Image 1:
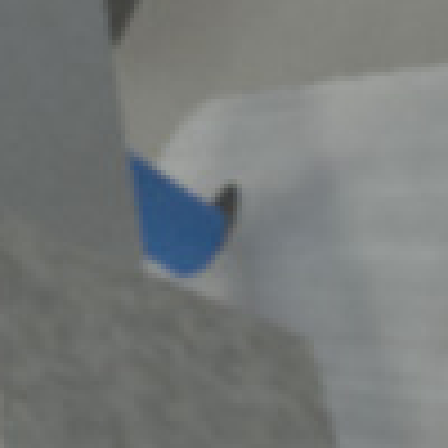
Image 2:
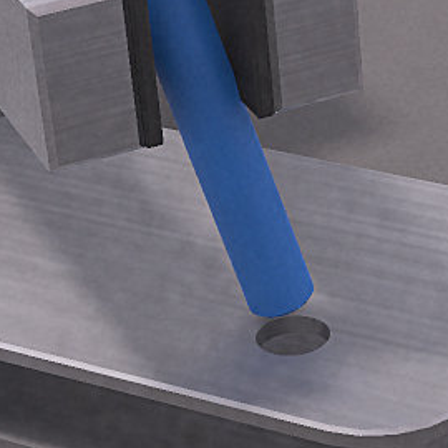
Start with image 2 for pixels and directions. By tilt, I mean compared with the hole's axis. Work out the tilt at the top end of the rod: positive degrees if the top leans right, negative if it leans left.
-14°
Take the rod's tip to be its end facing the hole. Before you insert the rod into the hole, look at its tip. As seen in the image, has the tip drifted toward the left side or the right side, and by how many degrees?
The right side, 14 degrees
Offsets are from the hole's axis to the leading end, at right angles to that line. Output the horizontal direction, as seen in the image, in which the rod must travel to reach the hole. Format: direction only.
right
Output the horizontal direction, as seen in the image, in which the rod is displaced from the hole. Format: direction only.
left
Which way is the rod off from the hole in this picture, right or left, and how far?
Left, 0.6 mm
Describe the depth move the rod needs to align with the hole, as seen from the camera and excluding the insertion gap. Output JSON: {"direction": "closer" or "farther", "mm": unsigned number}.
{"direction": "closer", "mm": 3.7}
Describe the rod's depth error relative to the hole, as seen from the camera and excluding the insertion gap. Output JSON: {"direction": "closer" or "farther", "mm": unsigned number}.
{"direction": "farther", "mm": 3.7}
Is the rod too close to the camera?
No.
